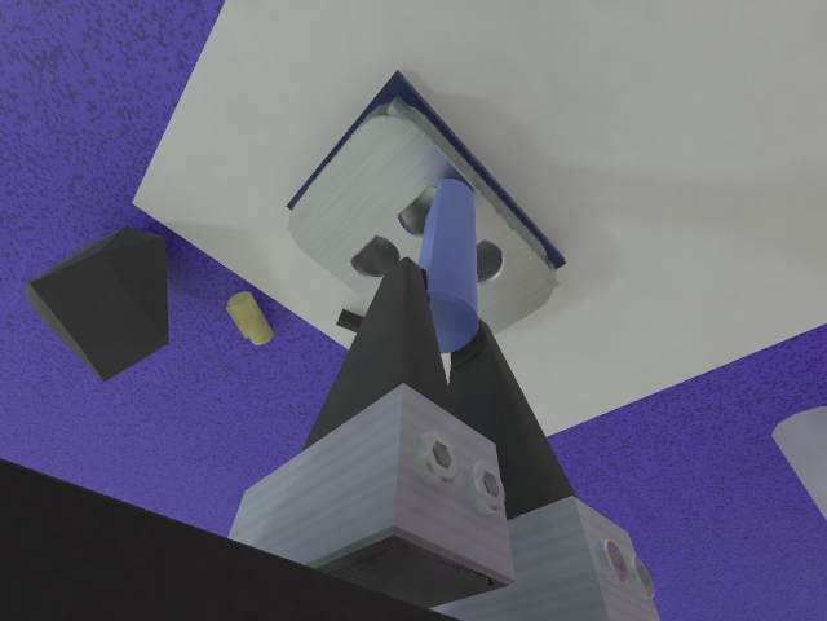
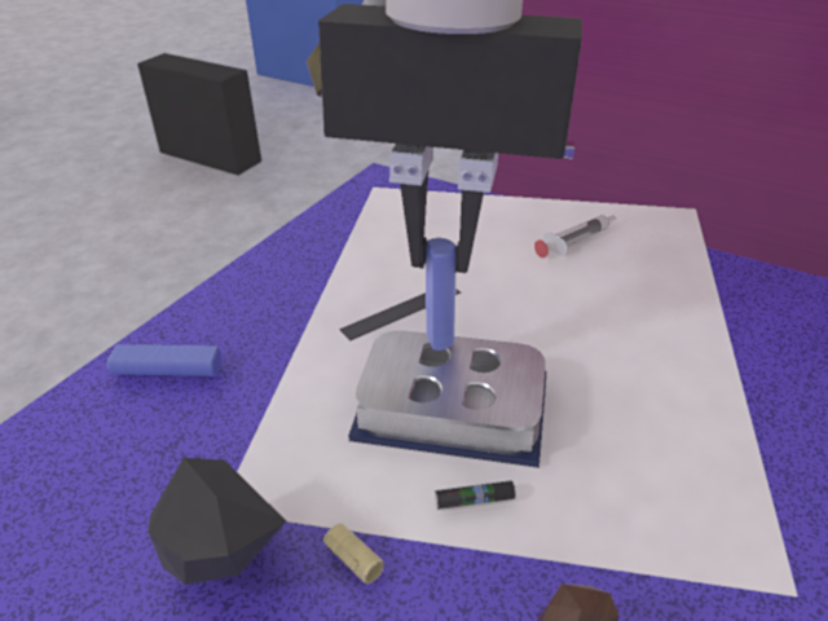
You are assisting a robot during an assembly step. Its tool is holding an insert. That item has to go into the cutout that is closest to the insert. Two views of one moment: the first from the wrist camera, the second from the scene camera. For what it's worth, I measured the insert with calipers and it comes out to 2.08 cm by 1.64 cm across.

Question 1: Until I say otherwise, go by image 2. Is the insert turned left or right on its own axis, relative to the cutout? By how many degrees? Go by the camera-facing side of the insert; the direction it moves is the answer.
25 degrees right
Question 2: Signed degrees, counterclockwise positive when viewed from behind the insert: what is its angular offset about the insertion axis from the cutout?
+25
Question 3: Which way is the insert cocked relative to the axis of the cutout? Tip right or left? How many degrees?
0 degrees
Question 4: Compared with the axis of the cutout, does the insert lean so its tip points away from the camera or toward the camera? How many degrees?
0 degrees
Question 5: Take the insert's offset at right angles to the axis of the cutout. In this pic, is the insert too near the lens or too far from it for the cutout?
Too far
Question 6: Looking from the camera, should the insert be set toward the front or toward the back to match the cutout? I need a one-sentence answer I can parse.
It should be set toward the front.
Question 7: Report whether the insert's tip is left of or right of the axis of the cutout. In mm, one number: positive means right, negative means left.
+4
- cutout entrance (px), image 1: (425, 212)
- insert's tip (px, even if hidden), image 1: (447, 203)
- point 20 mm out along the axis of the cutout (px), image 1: (421, 237)
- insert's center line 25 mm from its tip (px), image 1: (445, 235)
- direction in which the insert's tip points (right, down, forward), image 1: [0.10, -0.65, 0.75]
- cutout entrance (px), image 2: (432, 354)
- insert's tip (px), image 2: (438, 341)
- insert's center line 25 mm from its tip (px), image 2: (438, 310)
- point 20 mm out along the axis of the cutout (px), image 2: (432, 330)
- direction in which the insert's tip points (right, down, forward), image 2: [0.02, 0.79, 0.61]
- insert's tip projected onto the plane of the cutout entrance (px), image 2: (438, 344)
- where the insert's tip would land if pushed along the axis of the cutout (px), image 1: (448, 200)
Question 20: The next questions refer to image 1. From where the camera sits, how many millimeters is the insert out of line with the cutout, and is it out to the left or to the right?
8 mm, to the right
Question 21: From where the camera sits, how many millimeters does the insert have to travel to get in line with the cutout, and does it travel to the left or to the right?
8 mm, to the left
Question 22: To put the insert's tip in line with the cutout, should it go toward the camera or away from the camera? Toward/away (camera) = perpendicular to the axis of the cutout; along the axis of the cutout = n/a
away
